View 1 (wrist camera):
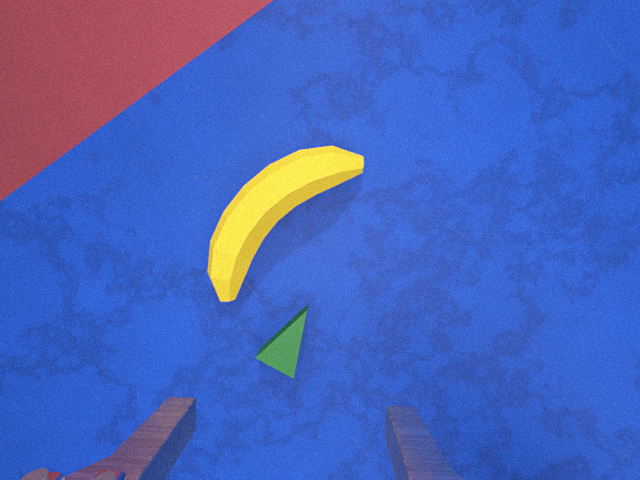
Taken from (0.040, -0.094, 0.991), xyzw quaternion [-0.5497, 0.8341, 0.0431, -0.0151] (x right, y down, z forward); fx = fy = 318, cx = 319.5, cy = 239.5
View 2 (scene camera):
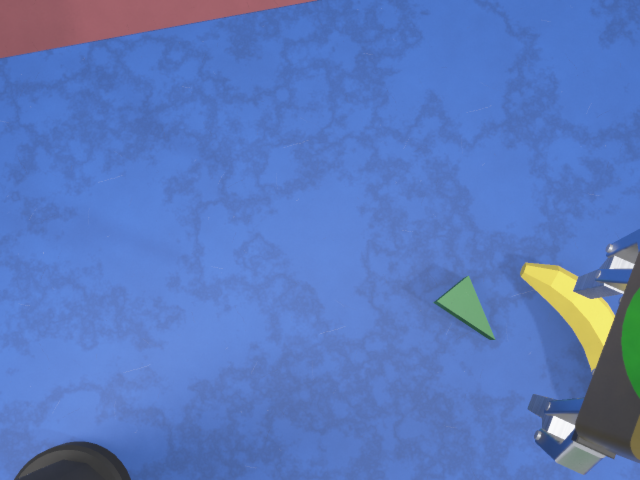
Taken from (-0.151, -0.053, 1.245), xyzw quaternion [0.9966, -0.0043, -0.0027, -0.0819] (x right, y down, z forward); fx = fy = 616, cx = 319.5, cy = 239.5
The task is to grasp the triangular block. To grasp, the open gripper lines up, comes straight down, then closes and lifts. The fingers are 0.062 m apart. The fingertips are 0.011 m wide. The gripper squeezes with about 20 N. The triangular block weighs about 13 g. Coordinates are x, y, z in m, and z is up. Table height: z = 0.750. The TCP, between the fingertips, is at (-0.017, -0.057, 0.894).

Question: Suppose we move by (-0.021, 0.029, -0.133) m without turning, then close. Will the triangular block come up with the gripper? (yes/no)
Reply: yes

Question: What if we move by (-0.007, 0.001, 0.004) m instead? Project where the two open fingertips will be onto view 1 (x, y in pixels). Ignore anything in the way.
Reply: (196, 441) and (392, 449)

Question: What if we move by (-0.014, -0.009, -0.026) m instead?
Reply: (255, 395) and (406, 401)

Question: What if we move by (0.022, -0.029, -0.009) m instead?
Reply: (255, 311) and (435, 317)
